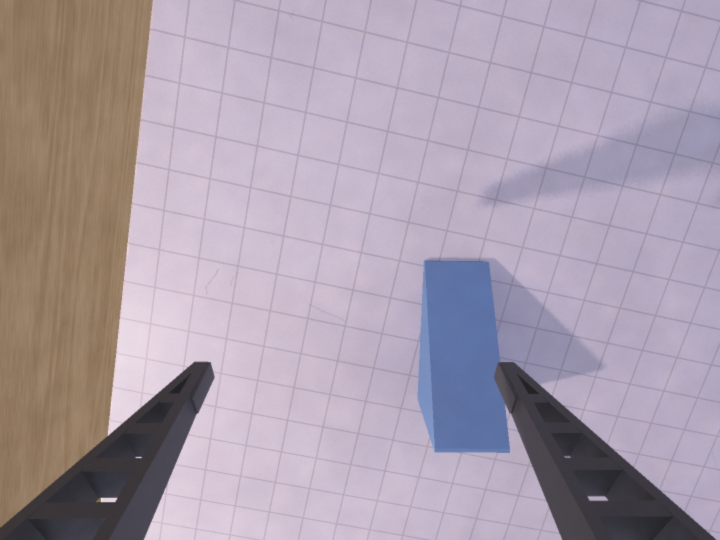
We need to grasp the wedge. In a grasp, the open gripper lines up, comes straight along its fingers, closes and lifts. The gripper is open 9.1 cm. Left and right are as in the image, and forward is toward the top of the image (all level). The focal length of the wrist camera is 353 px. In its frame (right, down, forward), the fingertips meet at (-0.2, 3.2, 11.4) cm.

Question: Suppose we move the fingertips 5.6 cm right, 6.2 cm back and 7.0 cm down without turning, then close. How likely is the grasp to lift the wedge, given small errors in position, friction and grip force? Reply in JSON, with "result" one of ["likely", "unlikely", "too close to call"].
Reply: {"result": "too close to call"}

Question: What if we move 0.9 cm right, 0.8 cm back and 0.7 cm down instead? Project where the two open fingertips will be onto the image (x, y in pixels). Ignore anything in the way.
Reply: (250, 383) and (513, 383)

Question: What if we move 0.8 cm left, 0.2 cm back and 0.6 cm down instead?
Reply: (196, 365) and (463, 366)
